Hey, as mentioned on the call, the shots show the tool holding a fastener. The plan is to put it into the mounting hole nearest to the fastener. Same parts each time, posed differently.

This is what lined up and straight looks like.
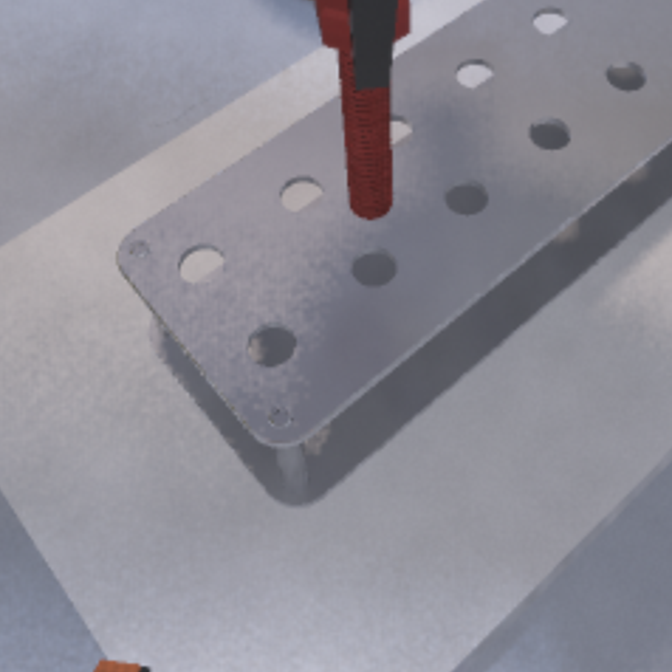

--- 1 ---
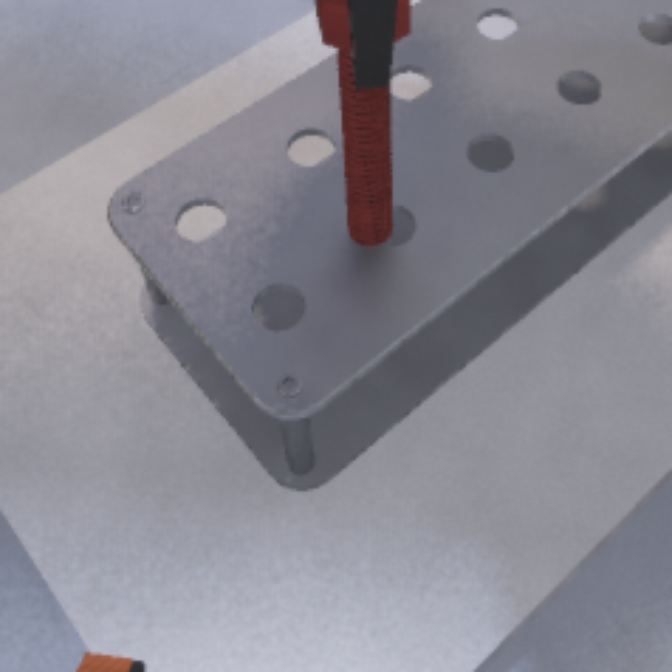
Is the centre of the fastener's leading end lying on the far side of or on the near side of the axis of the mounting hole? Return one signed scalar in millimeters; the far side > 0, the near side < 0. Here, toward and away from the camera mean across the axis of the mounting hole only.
-3
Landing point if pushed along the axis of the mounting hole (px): (370, 237)
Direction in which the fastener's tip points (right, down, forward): [0.00, 0.72, 0.70]

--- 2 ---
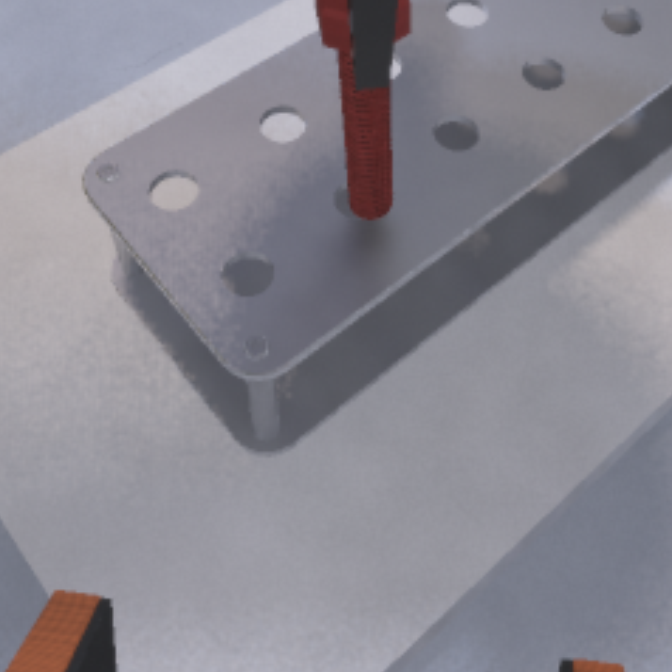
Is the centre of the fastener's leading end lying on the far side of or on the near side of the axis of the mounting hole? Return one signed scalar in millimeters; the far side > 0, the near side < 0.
-4
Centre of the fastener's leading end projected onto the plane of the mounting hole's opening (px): (370, 216)
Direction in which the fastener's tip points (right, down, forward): [0.00, 0.63, 0.78]

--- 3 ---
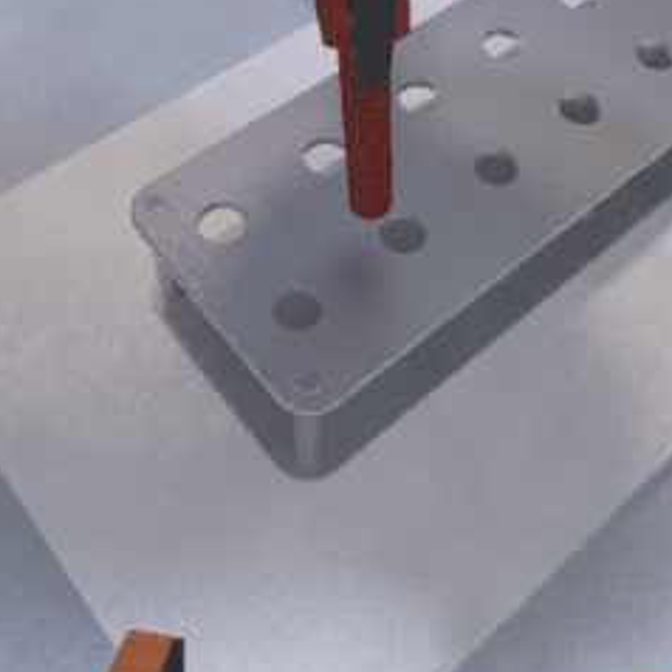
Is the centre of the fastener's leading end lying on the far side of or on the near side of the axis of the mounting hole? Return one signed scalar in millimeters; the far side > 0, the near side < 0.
-1
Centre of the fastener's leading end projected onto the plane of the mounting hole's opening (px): (367, 235)
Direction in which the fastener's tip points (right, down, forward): [0.00, 0.63, 0.78]

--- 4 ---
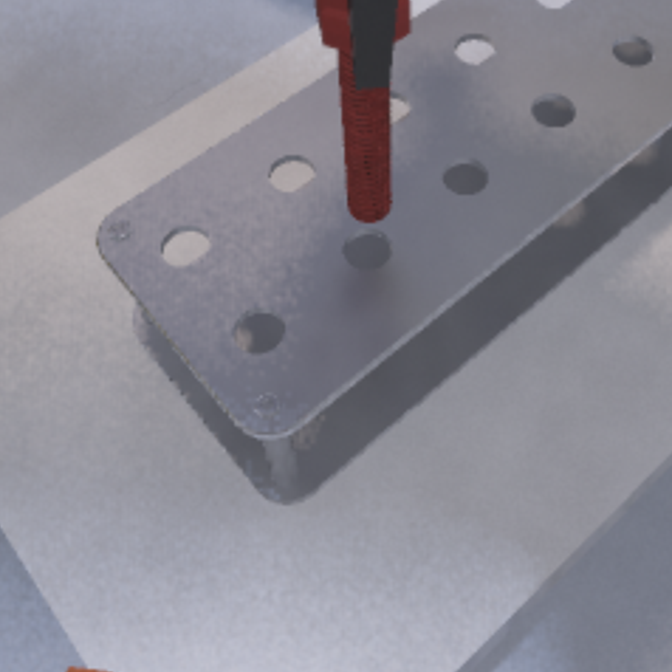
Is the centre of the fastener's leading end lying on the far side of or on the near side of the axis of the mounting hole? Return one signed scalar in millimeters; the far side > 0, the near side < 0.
2
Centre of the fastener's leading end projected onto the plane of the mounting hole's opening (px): (371, 238)
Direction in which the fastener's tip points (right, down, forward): [-0.01, 0.64, 0.77]

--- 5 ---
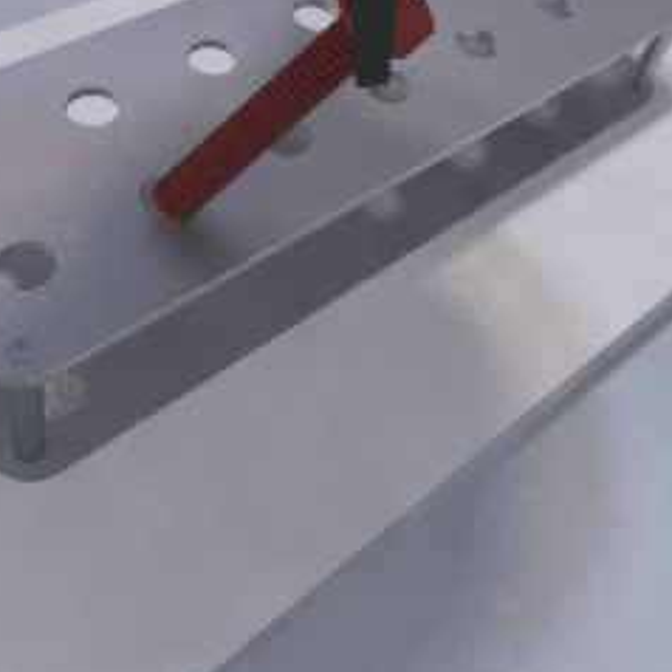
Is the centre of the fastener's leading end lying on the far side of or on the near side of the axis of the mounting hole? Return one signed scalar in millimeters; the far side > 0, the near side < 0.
-3
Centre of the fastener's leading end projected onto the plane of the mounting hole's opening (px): (170, 211)
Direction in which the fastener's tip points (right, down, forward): [-0.71, 0.59, 0.39]

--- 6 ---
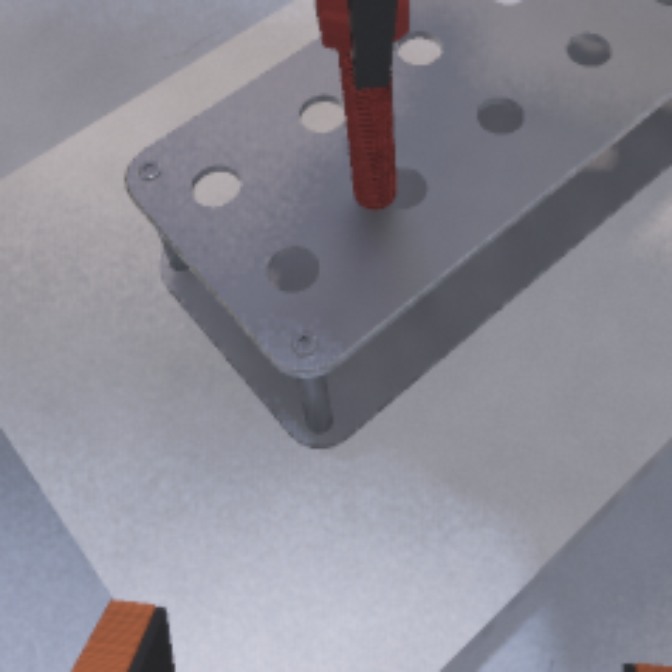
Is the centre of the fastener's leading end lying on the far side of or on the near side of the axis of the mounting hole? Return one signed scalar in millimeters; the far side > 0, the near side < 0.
-1
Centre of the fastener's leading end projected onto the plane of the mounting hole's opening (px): (375, 193)
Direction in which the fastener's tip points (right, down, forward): [0.02, 0.59, 0.80]

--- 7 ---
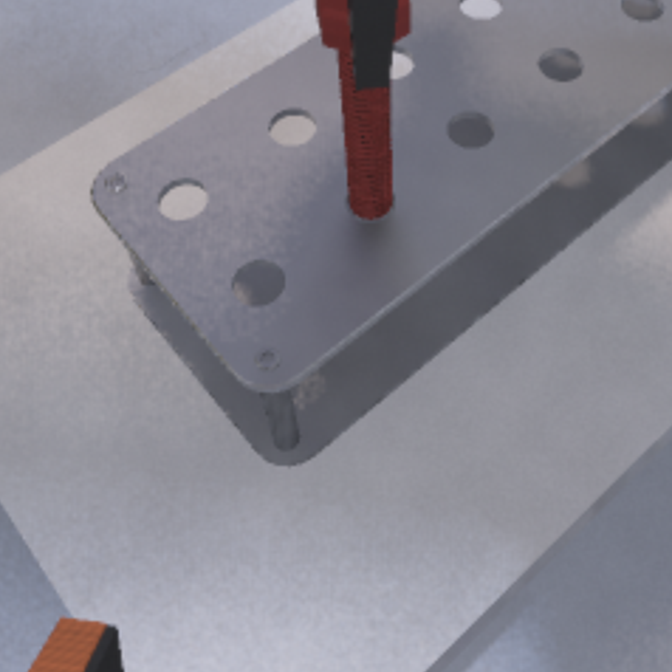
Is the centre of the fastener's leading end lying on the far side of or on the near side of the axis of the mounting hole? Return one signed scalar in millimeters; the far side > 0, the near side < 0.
-1
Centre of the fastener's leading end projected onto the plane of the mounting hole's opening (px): (371, 204)
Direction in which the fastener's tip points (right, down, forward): [0.00, 0.63, 0.78]
